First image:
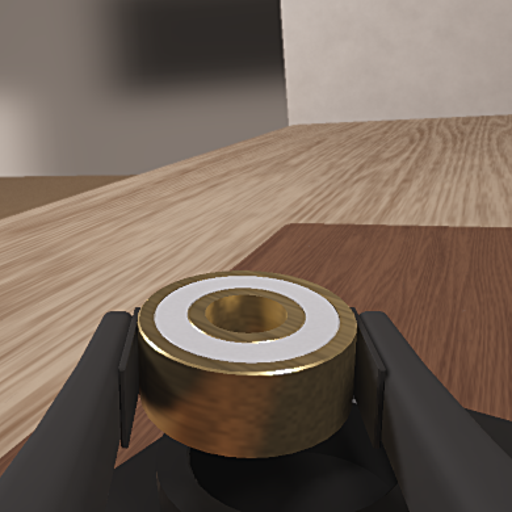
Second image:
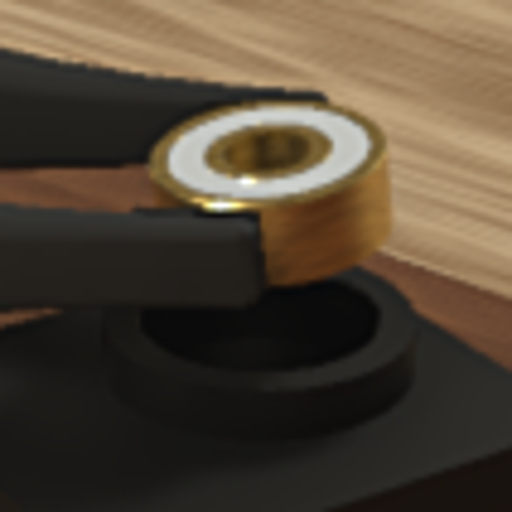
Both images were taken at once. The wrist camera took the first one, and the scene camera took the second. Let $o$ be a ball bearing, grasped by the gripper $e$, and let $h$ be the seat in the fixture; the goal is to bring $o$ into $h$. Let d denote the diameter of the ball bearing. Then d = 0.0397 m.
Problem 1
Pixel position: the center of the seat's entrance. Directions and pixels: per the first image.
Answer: (294, 443)
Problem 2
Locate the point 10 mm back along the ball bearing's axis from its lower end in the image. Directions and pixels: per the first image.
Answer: (245, 336)
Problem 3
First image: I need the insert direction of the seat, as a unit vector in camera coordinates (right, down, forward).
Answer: [0.08, 0.99, 0.11]
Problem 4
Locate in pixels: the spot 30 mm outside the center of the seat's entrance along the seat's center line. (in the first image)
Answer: (283, 291)
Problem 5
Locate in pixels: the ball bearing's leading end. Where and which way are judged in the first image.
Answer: (245, 384)
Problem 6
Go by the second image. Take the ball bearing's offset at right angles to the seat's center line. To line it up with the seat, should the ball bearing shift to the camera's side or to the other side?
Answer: the camera's side
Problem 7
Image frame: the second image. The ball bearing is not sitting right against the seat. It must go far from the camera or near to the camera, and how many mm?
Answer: Near to the camera, by 8.1 mm.
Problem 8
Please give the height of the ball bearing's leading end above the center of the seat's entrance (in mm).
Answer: 12.4
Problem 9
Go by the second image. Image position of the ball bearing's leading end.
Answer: (276, 228)
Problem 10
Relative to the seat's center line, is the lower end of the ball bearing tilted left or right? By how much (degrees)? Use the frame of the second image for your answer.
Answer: 7° right
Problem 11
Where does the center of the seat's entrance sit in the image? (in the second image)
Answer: (260, 315)
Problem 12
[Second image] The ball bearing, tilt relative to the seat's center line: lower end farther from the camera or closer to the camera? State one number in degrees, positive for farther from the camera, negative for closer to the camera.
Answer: 3
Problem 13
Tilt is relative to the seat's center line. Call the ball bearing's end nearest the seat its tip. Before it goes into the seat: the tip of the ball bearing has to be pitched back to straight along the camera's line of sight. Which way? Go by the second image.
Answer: Toward the lens
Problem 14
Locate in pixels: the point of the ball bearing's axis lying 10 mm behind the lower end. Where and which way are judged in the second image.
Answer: (271, 176)
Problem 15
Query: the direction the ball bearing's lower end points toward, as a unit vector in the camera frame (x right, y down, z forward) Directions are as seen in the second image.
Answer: [0.06, 0.87, 0.48]
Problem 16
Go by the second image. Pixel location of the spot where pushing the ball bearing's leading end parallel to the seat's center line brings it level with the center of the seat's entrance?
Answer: (275, 294)
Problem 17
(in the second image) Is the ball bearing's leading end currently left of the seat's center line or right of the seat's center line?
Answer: Right
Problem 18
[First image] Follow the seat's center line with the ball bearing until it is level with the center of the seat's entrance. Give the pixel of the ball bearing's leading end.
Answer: (250, 446)
